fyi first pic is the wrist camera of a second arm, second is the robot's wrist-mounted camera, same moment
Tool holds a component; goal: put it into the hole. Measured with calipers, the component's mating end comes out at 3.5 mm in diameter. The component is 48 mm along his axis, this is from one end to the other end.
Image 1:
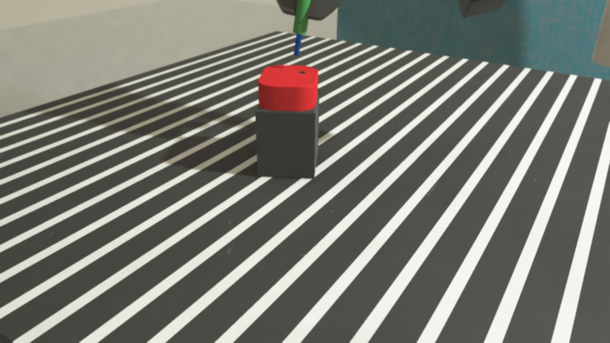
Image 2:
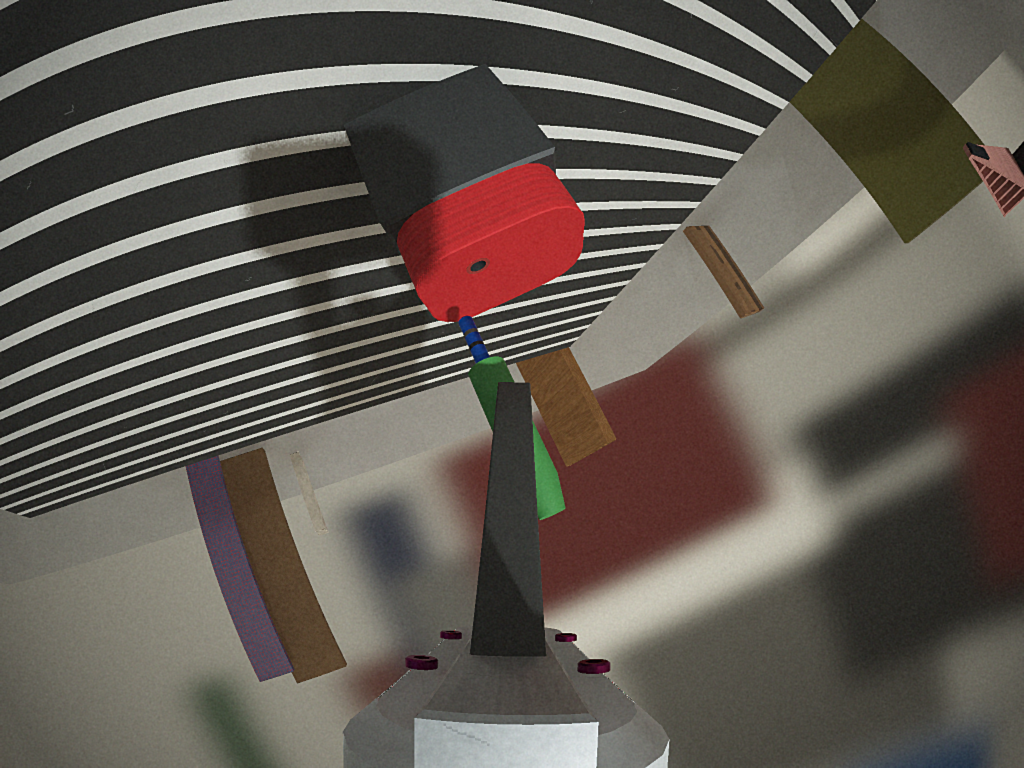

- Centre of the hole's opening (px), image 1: (302, 72)
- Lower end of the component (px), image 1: (296, 54)
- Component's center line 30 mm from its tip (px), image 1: (303, 6)
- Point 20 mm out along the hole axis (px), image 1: (302, 40)
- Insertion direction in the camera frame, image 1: [-0.01, 0.89, 0.46]
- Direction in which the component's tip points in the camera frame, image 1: [-0.15, 0.88, 0.46]
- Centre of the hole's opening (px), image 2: (478, 266)
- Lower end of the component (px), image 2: (464, 319)
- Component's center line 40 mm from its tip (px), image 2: (535, 476)
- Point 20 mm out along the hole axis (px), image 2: (514, 337)
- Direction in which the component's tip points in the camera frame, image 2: [-0.39, -0.83, 0.39]
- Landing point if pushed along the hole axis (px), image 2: (450, 289)
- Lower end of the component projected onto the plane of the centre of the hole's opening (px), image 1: (296, 68)
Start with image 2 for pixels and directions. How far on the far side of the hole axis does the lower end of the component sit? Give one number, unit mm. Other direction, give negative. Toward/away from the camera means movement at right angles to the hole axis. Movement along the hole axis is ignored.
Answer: 4.3
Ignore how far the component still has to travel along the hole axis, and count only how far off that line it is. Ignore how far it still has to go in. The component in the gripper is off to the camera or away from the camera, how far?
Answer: Away from the camera, 4.3 mm.
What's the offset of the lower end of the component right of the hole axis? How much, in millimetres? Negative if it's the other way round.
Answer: -8.2
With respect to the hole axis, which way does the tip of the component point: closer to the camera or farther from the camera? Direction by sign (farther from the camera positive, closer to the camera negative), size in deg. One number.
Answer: 8.4
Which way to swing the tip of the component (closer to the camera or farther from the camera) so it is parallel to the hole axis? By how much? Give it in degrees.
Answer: Closer, 8.4°
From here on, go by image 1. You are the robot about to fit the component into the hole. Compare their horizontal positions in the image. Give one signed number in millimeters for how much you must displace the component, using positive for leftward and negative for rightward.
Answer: -3.6 mm
